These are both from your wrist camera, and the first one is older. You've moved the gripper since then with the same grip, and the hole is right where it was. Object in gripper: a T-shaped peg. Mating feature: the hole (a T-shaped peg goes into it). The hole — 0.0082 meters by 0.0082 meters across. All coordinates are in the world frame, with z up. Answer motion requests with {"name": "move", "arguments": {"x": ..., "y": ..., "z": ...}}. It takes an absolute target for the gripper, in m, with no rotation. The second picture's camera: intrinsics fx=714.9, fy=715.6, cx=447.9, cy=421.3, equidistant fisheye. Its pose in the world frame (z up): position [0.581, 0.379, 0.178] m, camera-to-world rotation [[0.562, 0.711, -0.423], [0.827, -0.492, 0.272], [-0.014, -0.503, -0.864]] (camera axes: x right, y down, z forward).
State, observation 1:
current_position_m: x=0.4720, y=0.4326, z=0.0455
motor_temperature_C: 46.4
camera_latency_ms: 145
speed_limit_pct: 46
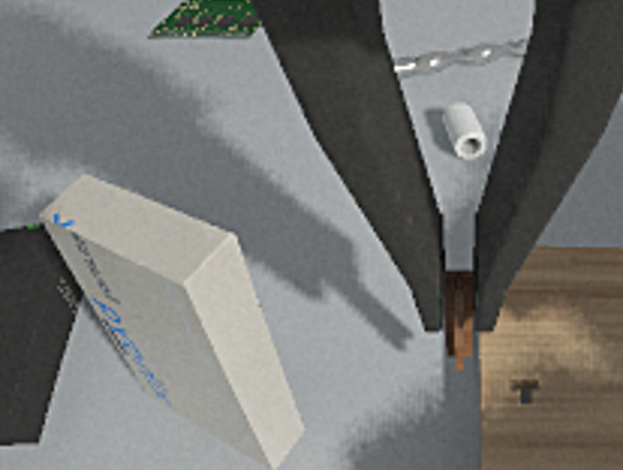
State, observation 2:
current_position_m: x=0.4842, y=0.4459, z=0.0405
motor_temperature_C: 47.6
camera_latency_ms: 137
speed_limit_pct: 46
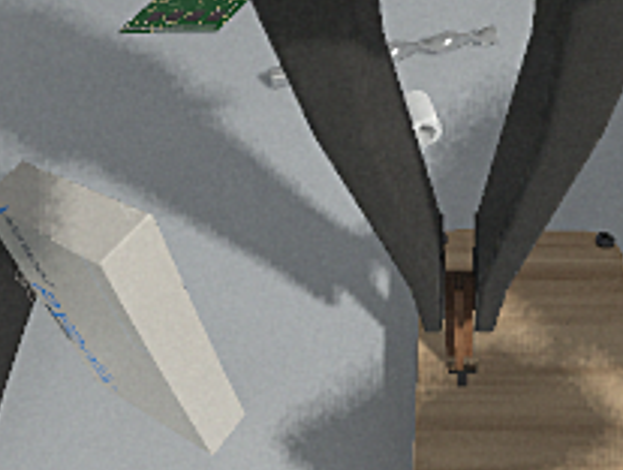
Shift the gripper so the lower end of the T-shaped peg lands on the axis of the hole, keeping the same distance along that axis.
{"name": "move", "arguments": {"x": 0.4872, "y": 0.4449, "z": 0.0405}}
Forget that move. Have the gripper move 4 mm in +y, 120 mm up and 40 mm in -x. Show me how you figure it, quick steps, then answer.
Now at x=0.4842, y=0.4459, z=0.0405
Move by x=-0.0400, y=0.0040, z=0.1200
x: 0.4842 - 0.0400 = 0.4442
y: 0.4459 + 0.0040 = 0.4499
z: 0.0405 + 0.1200 = 0.1605
Answer: {"name": "move", "arguments": {"x": 0.4442, "y": 0.4499, "z": 0.1605}}
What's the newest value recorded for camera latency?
137 ms
